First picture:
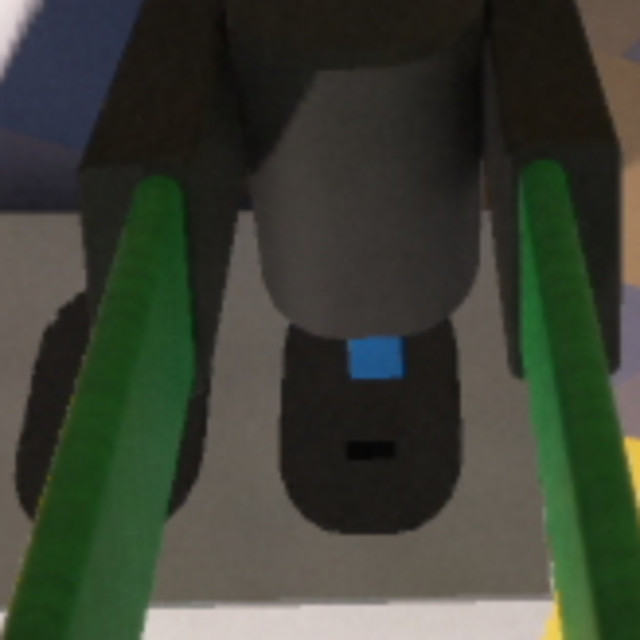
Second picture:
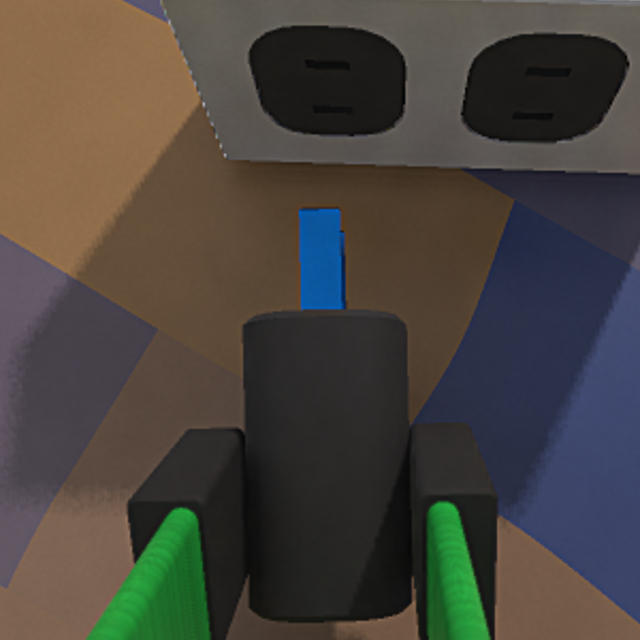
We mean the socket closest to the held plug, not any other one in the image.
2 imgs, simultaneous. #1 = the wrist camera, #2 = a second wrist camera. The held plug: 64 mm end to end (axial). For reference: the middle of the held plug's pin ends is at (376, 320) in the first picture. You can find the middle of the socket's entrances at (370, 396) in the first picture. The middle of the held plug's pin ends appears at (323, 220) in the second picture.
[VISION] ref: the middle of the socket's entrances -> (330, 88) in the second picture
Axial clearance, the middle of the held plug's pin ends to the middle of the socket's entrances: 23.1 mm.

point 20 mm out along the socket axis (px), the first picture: (374, 333)
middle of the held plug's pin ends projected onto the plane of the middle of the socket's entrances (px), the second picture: (329, 89)
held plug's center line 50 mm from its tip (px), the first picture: (359, 54)
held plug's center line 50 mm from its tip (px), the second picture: (330, 525)
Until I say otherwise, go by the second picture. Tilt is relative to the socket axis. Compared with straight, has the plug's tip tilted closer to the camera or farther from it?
Closer to the camera.
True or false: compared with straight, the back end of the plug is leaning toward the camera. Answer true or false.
false
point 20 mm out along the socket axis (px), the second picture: (324, 202)
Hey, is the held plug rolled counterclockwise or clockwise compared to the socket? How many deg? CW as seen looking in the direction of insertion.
0°
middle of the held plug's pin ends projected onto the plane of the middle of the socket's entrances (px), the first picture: (372, 394)
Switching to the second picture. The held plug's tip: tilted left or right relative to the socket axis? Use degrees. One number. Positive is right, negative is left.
-4
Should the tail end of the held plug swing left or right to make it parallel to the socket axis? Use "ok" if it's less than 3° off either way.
left
